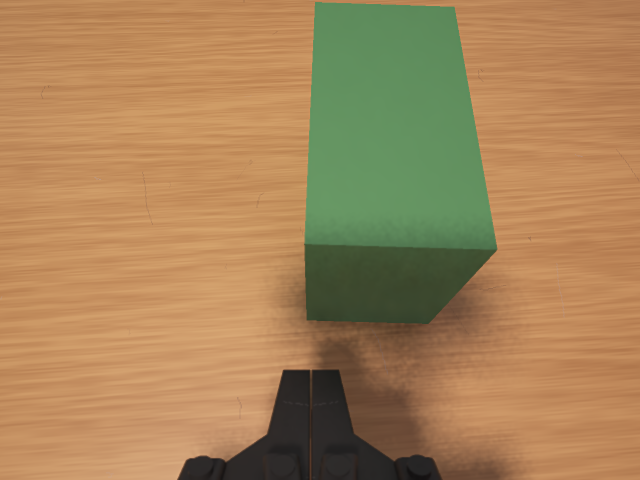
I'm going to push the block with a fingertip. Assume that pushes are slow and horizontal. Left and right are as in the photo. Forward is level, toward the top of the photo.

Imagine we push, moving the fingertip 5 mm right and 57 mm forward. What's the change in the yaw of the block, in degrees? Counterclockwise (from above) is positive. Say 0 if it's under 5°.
-7

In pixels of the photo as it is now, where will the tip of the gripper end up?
(326, 196)

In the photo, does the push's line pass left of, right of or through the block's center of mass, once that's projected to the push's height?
Left of it
